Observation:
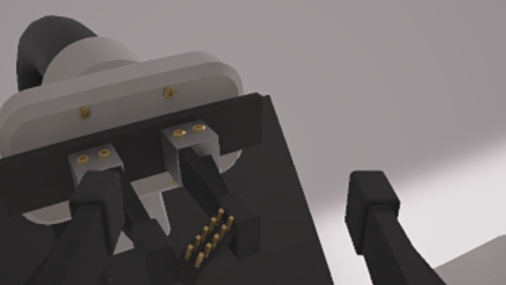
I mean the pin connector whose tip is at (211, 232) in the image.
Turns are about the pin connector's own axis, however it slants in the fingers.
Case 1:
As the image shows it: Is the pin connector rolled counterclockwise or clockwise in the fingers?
Counterclockwise
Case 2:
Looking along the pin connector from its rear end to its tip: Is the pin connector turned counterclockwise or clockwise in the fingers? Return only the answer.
Clockwise
